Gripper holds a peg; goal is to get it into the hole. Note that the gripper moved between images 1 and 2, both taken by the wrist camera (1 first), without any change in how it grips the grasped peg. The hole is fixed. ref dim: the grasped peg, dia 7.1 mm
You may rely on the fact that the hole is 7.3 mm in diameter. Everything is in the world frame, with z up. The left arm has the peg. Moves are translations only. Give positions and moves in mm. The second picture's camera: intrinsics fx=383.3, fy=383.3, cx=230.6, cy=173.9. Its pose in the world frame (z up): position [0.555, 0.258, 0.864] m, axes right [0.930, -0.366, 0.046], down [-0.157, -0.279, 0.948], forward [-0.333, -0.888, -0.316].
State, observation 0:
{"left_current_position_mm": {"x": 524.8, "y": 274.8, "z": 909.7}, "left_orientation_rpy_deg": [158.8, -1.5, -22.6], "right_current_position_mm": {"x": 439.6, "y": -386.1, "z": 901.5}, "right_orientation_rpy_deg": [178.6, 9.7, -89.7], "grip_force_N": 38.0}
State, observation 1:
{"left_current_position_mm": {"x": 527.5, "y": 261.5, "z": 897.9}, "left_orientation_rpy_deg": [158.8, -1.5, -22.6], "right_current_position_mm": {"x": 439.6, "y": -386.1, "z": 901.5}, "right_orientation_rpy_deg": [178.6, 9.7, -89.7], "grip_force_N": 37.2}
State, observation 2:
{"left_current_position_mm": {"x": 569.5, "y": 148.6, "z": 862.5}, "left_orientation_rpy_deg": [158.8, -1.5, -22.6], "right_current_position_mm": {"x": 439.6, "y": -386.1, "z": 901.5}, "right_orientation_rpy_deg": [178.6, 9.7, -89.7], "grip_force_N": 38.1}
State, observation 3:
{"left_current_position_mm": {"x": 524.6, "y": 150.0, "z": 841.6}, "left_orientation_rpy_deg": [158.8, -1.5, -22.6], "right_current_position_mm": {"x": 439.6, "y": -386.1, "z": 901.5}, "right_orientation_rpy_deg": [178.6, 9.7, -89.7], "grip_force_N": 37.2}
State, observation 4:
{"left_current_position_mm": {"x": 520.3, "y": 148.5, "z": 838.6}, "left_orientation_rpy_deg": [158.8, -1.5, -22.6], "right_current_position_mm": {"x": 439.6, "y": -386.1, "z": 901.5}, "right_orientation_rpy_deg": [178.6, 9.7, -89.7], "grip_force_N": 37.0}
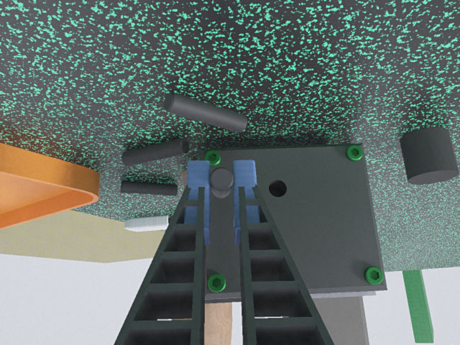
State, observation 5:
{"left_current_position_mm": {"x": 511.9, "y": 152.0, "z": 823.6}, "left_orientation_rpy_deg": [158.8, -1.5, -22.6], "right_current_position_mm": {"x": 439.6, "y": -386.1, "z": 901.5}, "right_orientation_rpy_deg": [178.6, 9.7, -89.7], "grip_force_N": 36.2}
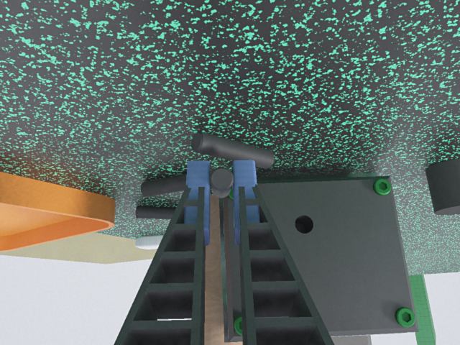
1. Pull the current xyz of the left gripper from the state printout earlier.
{"x": 511.9, "y": 152.0, "z": 823.6}
